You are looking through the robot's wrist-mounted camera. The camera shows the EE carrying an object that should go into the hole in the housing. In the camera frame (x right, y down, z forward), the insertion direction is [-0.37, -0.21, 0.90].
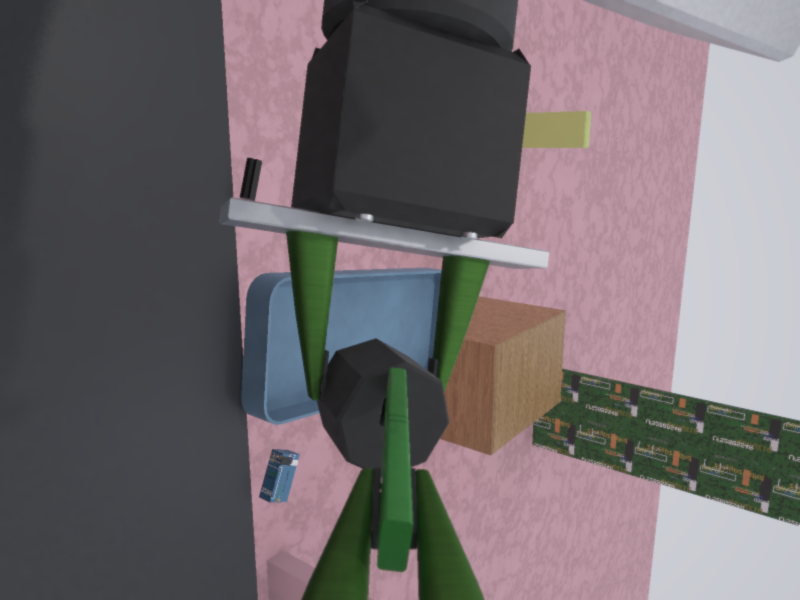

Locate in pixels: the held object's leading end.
[396, 382]
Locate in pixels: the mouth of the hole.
[389, 411]
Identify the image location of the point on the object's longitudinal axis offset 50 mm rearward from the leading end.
[395, 457]
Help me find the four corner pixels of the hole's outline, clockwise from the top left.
[384, 396], [400, 397], [394, 426], [378, 426]
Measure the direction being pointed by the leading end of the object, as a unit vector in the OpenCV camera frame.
[0.00, -0.18, 0.98]
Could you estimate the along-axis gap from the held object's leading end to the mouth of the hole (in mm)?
1.1 mm
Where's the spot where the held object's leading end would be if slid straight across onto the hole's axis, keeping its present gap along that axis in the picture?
[390, 413]
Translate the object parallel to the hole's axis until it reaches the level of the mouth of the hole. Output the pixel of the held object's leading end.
[394, 381]
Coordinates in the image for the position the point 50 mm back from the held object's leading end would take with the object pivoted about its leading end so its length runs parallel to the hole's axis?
[481, 459]
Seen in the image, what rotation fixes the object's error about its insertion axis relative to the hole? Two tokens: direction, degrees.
clockwise 3.3
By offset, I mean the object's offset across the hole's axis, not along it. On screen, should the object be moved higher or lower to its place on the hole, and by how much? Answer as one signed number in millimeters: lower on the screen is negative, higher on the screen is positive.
-9.1 mm
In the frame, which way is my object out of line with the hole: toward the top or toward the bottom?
top
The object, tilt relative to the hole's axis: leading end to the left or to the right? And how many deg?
right, 21.6°
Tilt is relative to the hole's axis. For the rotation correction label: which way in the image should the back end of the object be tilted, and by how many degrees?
Right, 21.6°
